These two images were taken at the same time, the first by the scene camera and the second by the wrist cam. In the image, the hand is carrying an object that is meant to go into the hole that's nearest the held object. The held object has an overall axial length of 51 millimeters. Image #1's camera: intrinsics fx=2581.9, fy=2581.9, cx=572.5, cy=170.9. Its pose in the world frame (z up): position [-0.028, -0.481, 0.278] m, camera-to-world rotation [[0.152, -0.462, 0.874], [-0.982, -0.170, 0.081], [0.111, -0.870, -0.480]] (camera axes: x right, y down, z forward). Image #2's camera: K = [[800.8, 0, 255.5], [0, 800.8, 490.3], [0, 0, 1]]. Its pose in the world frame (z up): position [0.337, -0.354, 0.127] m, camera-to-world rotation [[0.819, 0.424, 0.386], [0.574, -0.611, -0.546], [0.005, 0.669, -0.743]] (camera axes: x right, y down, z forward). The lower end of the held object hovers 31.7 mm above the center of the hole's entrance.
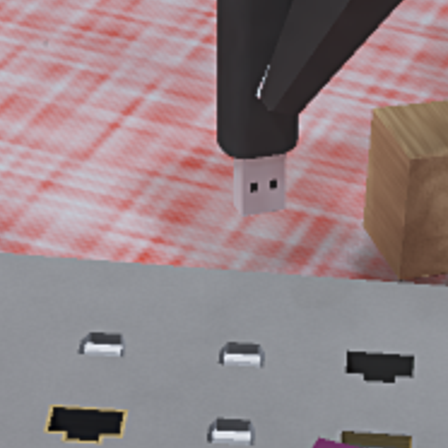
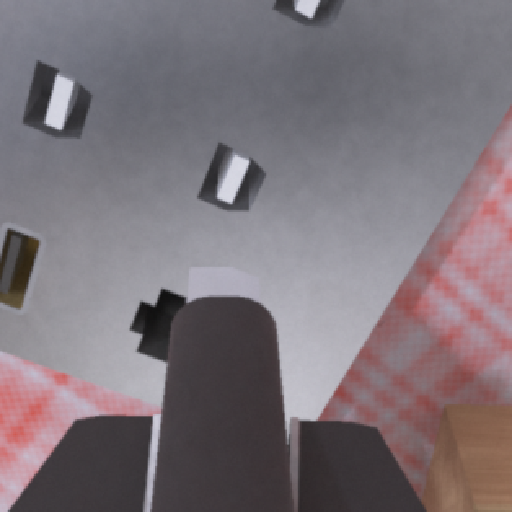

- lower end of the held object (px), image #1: (256, 204)
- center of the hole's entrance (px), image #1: (242, 354)
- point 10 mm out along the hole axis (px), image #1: (245, 307)
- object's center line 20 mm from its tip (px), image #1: (257, 103)
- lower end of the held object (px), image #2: (225, 301)
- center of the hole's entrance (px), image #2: (233, 182)
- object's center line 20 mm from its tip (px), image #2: (224, 404)
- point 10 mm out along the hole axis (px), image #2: (231, 211)
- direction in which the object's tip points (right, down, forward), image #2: [-0.03, -0.64, 0.77]
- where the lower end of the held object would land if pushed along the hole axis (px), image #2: (230, 187)
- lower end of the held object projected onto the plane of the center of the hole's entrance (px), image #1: (247, 354)
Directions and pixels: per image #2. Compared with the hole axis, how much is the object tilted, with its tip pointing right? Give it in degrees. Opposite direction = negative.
-1.1
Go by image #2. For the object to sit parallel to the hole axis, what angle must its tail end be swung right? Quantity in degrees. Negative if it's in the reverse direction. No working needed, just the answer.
-1.1
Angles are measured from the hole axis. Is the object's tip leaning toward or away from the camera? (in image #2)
It's leaning away from the camera.
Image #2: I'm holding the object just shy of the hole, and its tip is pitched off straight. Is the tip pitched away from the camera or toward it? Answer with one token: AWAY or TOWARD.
AWAY
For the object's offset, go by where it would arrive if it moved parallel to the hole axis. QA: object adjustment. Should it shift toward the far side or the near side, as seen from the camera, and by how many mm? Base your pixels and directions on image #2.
Near side, 1 mm
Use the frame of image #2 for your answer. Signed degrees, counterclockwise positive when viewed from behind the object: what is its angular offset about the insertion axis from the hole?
+23.3
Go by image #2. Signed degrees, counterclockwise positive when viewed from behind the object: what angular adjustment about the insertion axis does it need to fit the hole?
-23.3
